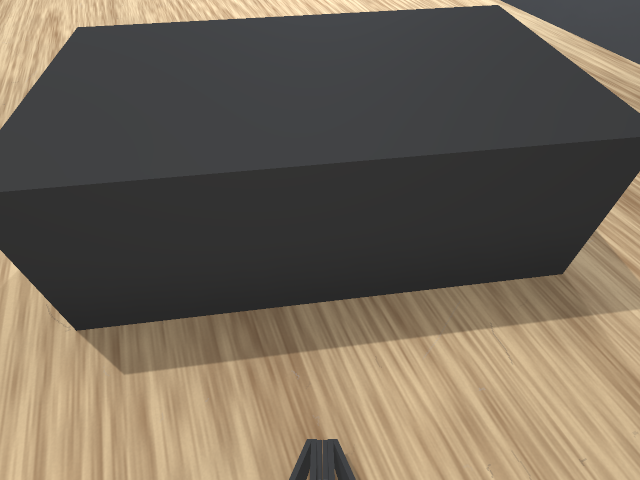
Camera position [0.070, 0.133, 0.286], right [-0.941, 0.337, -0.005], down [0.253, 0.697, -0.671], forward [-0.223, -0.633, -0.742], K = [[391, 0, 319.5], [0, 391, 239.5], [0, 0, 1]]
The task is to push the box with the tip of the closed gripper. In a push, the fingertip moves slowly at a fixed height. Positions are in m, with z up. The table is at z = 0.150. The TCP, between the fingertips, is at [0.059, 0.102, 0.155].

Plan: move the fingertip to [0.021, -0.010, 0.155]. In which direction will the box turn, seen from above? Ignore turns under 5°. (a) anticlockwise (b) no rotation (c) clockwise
b

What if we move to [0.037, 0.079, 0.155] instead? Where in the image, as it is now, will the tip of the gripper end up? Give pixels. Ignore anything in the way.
[358, 357]

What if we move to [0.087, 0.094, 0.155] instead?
[225, 456]
